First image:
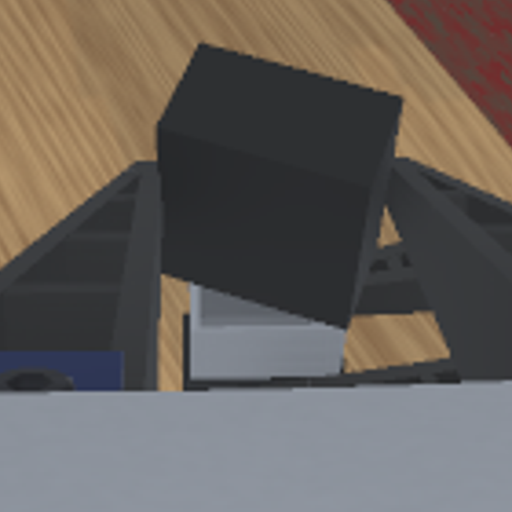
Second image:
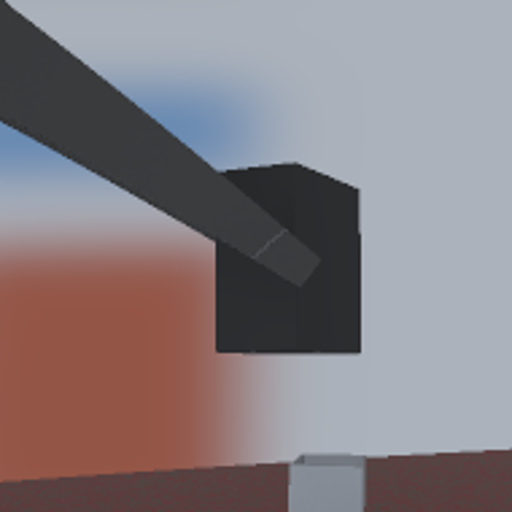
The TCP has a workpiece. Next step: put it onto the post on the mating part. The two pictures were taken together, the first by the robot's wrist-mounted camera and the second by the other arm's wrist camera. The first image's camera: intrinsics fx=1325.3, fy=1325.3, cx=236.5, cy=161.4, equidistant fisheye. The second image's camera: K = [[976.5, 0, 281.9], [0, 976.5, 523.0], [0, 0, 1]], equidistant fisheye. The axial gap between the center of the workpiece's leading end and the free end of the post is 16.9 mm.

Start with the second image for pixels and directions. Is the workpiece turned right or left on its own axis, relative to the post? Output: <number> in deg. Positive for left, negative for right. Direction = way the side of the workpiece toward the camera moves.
22
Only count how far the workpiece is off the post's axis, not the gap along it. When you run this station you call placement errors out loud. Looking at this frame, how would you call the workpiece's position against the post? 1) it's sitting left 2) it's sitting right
1
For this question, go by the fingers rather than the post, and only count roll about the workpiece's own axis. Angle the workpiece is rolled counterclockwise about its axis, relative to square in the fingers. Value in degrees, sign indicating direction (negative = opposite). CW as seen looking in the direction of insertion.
-22
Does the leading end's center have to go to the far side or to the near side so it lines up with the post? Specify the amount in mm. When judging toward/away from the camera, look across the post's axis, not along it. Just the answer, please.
near side, 1.0 mm
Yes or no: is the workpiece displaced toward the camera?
No
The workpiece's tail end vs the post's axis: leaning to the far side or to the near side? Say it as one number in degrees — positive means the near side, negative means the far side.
0
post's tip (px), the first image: (267,296)
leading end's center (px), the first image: (270,260)
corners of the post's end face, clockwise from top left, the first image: (188,266), (340,263), (347,327), (190,331)
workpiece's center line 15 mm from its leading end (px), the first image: (276,186)
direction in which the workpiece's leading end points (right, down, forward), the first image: [-0.02, 0.64, 0.77]
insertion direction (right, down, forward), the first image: [-0.02, 0.66, 0.75]
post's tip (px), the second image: (330,459)
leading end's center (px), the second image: (292,353)
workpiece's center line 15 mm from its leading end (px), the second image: (291,260)
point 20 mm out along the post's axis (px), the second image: (332,334)
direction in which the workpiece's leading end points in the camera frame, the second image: [0.01, 0.99, 0.15]
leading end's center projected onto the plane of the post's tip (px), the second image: (290,458)
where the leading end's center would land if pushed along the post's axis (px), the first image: (265,335)
